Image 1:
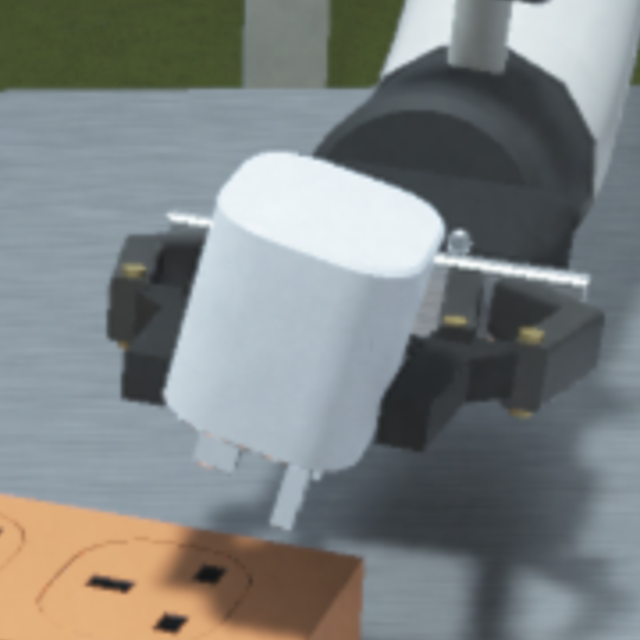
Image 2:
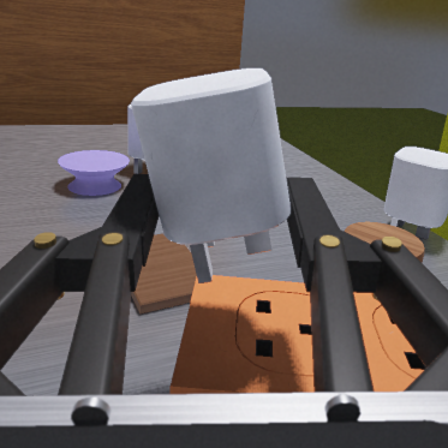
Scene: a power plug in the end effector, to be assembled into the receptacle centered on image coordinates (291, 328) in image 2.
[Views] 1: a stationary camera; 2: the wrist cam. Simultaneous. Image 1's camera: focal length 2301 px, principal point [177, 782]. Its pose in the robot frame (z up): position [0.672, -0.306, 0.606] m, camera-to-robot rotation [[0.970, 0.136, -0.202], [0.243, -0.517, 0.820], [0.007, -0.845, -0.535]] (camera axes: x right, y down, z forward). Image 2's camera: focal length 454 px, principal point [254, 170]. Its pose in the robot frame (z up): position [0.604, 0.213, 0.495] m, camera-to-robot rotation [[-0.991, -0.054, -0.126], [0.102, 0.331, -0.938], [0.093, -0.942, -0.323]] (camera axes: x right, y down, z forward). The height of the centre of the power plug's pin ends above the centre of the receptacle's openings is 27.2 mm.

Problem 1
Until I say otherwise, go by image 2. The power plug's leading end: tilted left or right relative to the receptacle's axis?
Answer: Right
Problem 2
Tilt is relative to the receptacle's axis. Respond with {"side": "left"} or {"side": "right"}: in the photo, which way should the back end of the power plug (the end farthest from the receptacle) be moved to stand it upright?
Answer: {"side": "right"}
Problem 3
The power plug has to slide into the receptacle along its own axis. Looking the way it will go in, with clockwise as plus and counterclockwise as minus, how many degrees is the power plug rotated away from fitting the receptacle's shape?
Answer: -4°
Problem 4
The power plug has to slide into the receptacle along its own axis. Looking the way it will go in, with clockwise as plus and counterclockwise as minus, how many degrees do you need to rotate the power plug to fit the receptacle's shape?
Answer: +4°
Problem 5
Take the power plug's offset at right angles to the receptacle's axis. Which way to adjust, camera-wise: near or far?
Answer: Far.
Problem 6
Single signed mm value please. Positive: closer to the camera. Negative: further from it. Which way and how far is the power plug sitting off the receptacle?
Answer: 2.6
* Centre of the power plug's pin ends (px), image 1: [251, 478]
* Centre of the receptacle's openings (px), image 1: [145, 590]
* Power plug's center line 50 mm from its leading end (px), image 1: [325, 238]
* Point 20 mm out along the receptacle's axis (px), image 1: [145, 498]
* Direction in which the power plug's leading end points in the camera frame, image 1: [-0.24, 0.77, 0.59]
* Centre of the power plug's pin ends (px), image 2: [236, 254]
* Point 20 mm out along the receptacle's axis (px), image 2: [298, 277]
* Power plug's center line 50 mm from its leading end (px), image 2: [206, 102]
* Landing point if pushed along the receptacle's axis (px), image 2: [230, 324]
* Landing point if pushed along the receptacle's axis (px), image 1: [247, 606]
